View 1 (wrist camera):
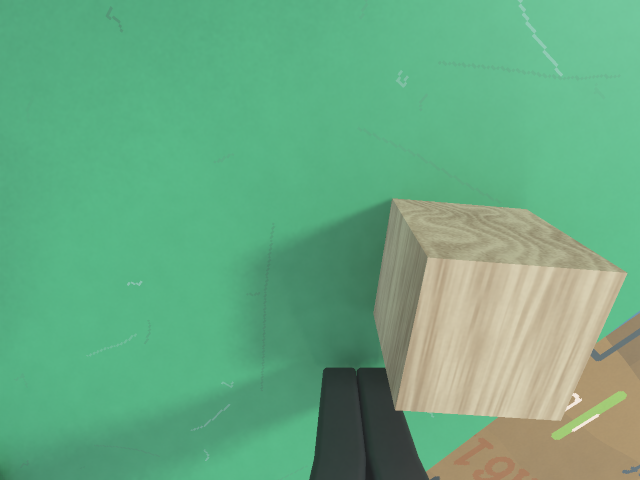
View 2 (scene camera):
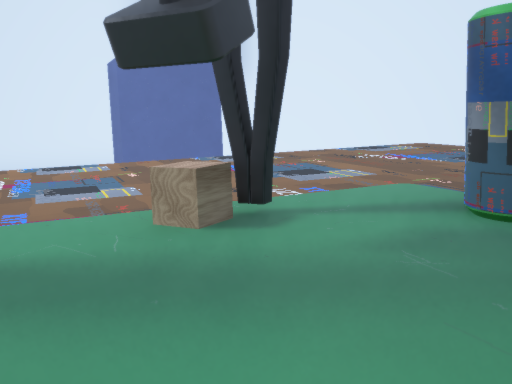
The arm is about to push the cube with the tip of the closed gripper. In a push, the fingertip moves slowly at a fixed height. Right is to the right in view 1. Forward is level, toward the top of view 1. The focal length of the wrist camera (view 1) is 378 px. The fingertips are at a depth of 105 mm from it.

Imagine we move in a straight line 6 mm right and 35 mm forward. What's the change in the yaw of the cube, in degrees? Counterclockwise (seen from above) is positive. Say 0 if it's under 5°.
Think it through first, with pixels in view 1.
The push goes from (355, 385) to (385, 271).
In view 1, it goes mostly up.
The center of mass is at (468, 298). Projected to the push's height, it's at (453, 276).
The push's line passes left of the center of mass.
Pushing up, left of the center of mass, turns it clockwise.
Answer: -35

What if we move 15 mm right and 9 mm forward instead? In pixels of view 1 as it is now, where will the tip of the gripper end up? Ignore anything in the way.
(413, 358)
